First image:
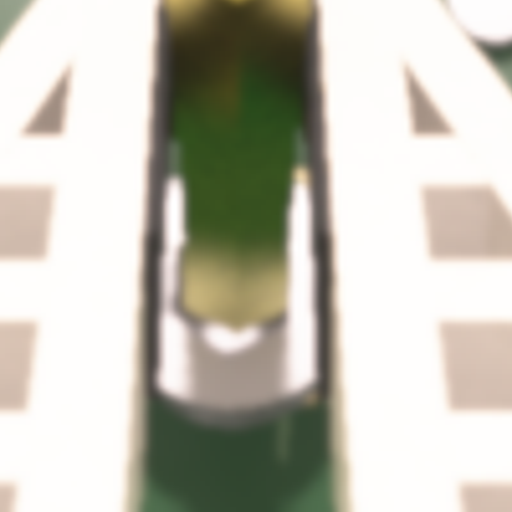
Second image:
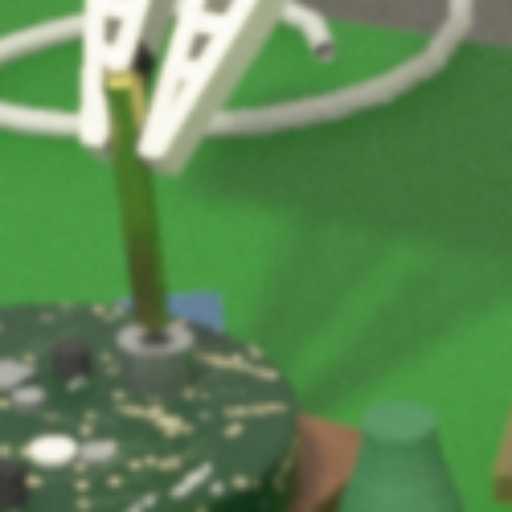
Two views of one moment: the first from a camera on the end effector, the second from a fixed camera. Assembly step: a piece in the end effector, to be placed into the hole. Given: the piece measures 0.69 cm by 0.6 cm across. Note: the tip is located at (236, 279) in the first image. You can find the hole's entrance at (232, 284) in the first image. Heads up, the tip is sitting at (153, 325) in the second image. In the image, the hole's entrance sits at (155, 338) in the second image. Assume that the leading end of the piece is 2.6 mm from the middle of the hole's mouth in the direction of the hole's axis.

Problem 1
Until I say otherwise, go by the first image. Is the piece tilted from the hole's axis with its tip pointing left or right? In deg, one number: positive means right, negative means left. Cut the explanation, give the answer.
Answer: 0
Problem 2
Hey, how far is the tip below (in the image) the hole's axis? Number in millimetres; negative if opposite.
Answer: 0
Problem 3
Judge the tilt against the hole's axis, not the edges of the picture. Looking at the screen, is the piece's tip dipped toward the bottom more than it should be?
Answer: Yes
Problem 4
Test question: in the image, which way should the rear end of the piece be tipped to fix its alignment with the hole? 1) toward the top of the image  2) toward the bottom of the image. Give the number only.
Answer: 2
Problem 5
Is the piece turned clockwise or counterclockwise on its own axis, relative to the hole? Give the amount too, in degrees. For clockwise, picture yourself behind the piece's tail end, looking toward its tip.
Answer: 4° counterclockwise
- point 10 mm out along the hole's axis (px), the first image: (231, 254)
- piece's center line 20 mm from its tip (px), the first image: (237, 164)
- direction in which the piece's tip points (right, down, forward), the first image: [0.00, 0.51, 0.86]
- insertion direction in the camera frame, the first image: [0.00, 0.40, 0.92]
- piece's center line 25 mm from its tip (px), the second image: (137, 206)
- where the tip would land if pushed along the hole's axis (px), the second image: (154, 337)
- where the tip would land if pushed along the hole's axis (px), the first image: (236, 287)
